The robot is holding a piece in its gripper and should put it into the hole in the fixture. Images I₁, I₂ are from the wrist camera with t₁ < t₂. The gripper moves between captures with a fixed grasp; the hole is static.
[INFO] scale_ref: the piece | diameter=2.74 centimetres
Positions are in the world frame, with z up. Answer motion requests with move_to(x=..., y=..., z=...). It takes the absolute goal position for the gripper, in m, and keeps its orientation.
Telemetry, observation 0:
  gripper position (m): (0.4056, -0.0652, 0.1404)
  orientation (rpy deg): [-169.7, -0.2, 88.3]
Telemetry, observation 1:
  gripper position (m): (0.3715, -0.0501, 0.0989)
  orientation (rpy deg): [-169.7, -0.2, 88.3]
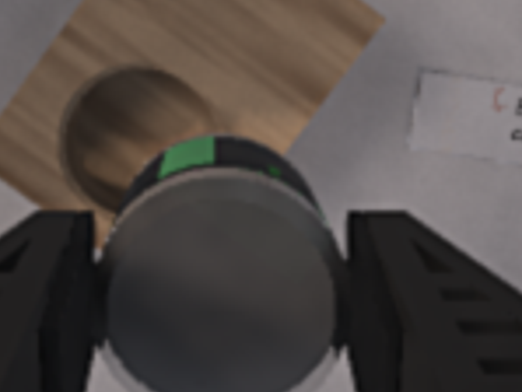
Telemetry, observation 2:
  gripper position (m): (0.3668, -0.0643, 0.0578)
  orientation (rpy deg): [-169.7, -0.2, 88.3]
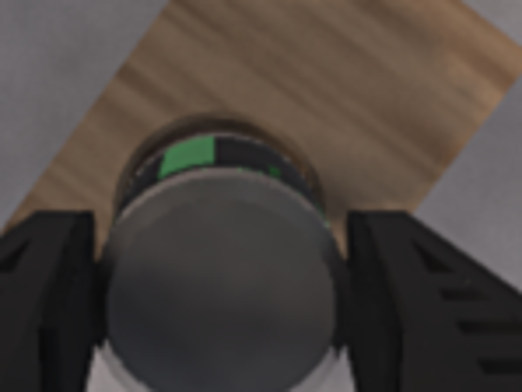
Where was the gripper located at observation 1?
(0.3715, -0.0501, 0.0989)
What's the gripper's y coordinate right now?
-0.0643 m
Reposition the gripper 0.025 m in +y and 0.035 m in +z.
move_to(x=0.3668, y=-0.0393, z=0.0928)
